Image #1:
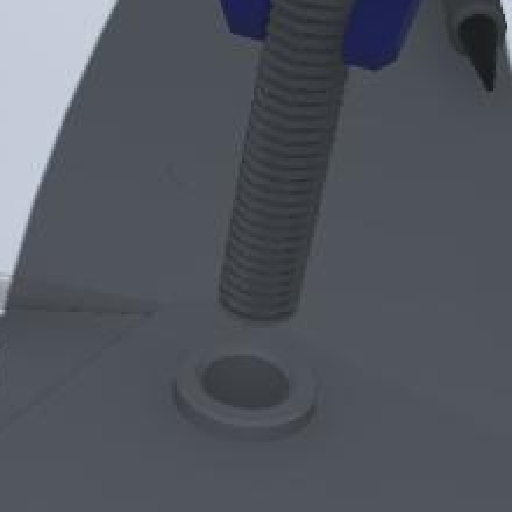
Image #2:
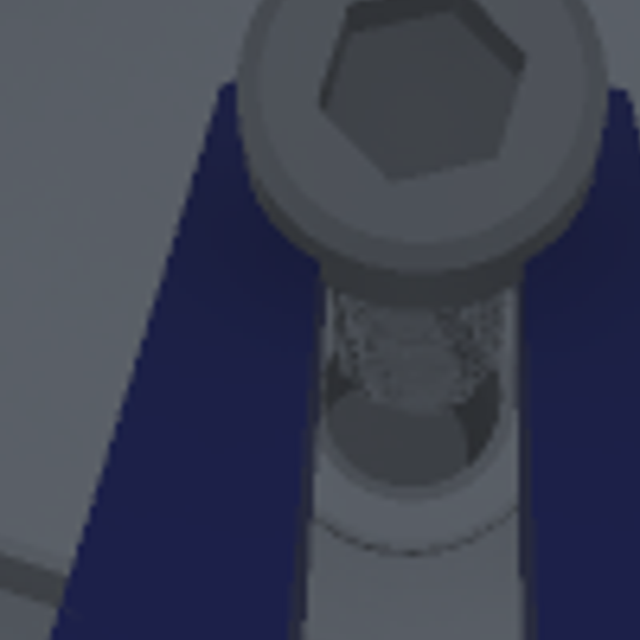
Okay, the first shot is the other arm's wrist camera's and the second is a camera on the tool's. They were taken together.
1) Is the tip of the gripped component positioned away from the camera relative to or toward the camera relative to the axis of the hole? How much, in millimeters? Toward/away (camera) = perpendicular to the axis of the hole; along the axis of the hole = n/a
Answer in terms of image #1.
1.4 mm toward

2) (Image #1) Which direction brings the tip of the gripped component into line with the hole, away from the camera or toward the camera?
Away

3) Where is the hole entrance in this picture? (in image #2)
[412, 392]

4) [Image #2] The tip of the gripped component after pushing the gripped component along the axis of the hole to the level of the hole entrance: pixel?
[407, 363]

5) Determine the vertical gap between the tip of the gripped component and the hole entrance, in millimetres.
10.3

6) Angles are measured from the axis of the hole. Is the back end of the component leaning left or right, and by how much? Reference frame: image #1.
Right, 2°

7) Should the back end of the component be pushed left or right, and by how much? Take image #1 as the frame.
Left, 2°

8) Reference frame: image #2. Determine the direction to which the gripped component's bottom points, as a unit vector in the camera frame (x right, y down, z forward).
[-0.03, 0.39, 0.92]

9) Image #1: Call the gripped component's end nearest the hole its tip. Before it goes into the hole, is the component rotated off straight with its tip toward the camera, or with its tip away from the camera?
It's rotated with its tip away from the camera.

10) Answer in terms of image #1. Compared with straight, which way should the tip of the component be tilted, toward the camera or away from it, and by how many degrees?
Toward the camera, 2°

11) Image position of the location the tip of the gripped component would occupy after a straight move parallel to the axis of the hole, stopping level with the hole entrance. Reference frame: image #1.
[244, 384]

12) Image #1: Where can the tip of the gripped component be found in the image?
[256, 303]

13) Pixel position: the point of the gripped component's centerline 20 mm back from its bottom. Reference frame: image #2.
[419, 241]

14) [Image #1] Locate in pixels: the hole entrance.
[246, 376]

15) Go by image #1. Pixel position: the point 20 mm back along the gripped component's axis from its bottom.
[291, 126]

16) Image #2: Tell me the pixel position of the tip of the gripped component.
[417, 330]
